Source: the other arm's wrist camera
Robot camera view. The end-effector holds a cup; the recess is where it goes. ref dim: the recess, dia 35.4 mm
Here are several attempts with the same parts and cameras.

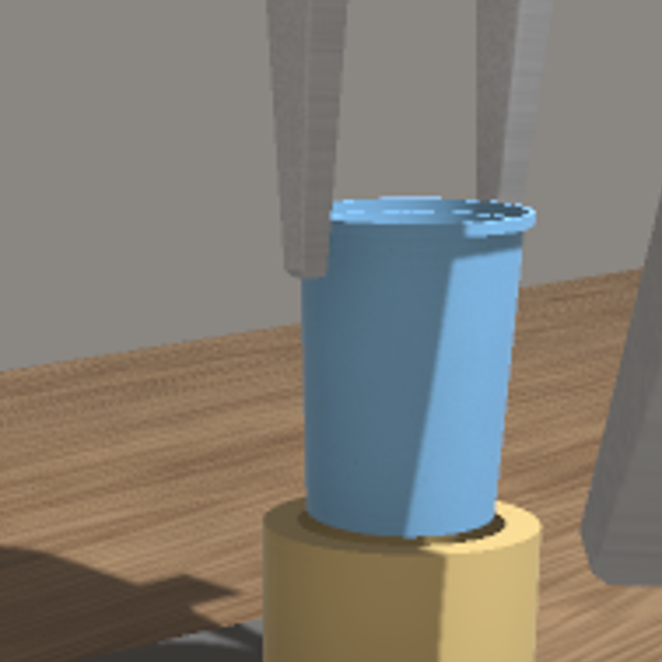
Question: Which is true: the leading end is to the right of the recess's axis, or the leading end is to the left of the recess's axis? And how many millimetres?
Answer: 0.1 mm left

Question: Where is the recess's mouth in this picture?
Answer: [400, 519]

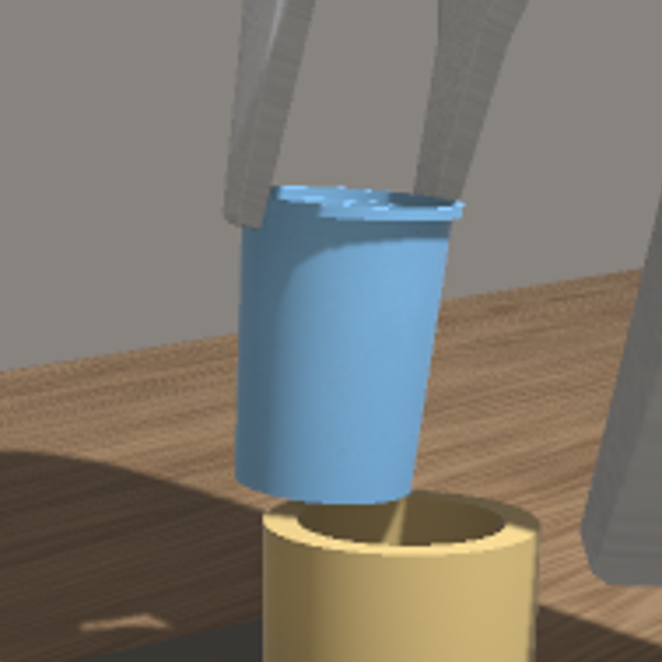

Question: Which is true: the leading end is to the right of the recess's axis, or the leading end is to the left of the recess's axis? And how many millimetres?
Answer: 13.7 mm left

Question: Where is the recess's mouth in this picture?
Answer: [400, 519]

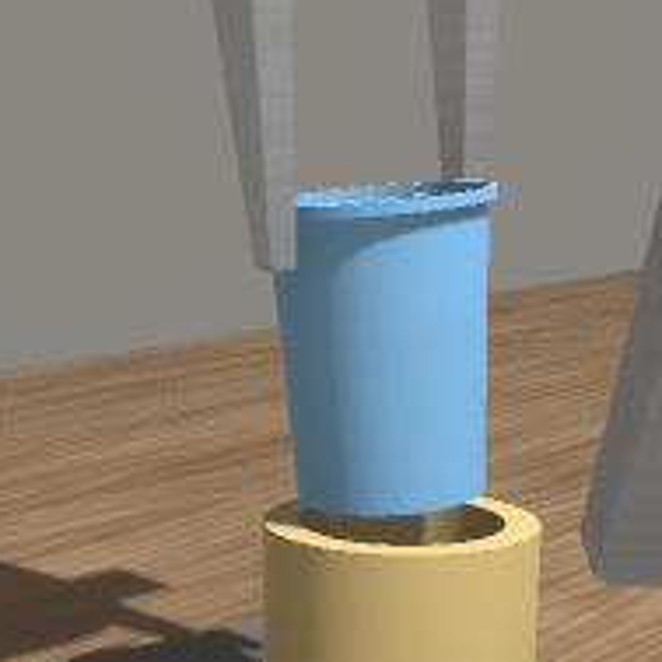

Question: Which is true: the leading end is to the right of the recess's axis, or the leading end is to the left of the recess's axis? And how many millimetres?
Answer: 1.8 mm left

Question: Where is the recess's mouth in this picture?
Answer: [400, 519]

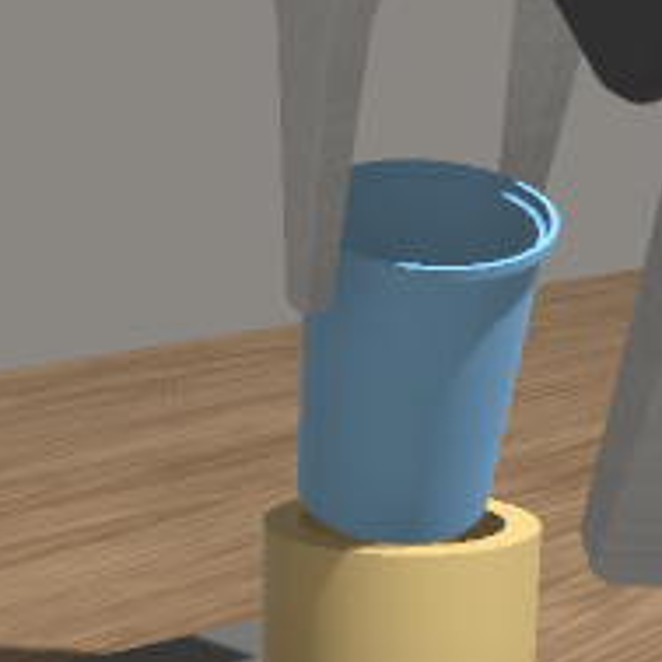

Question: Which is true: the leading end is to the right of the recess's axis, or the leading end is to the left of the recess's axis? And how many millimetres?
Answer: 1.5 mm left

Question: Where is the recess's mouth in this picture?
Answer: [400, 519]

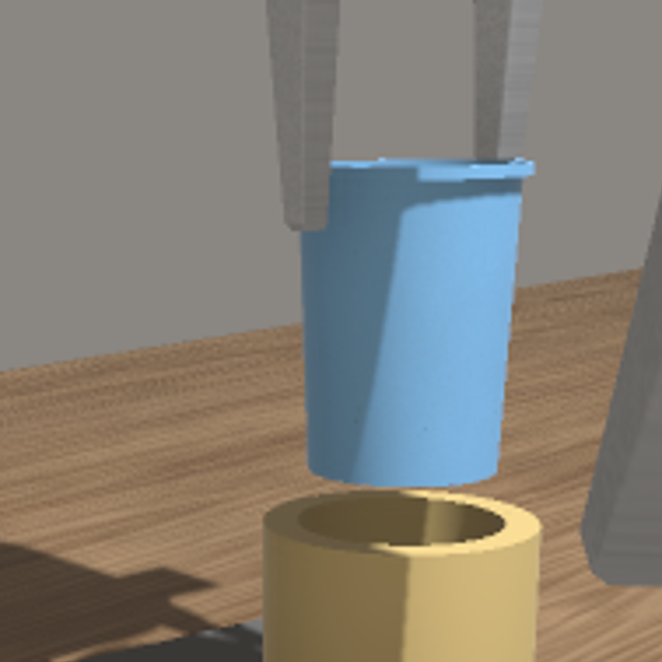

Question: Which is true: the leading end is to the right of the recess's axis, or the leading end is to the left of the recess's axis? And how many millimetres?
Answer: 0.0 mm

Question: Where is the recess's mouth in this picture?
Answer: [400, 519]

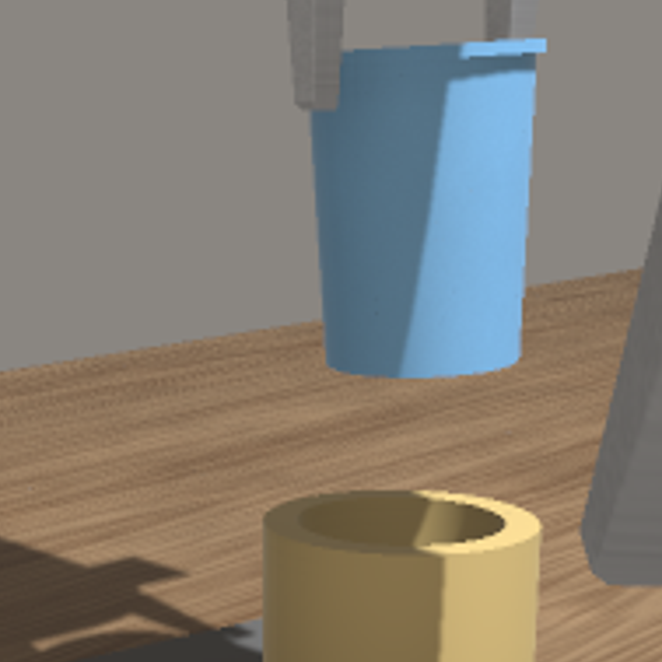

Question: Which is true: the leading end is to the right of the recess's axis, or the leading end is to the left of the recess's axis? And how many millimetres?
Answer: 2.8 mm right

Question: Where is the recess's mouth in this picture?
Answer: [400, 519]

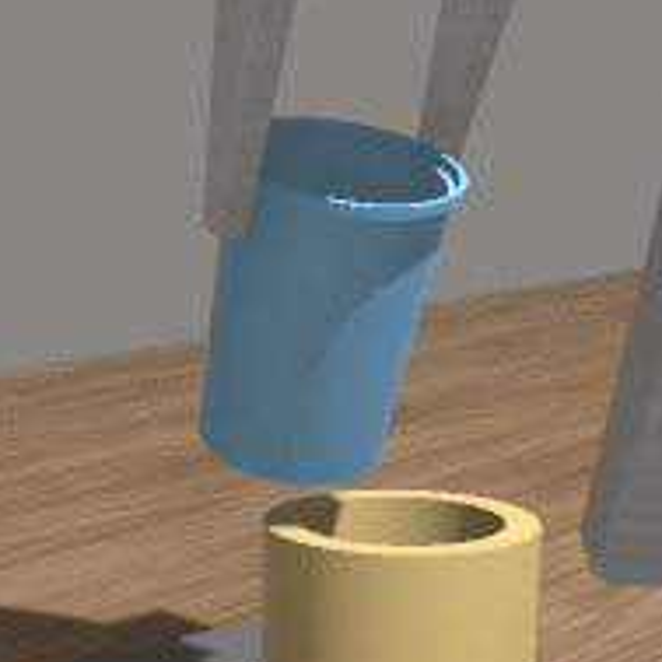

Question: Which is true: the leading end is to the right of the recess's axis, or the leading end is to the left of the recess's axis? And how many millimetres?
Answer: 19.4 mm left

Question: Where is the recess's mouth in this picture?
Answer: [400, 519]

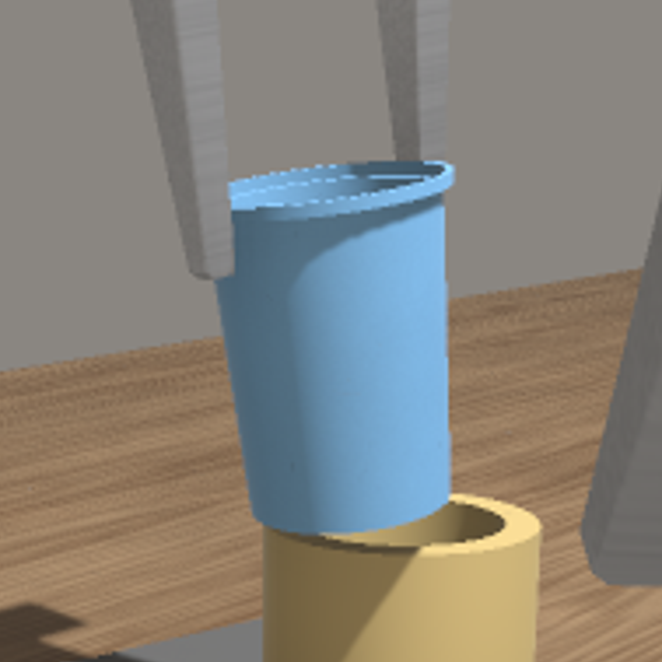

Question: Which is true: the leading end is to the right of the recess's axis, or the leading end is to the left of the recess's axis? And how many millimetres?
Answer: 8.3 mm left

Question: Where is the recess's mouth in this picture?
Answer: [400, 519]
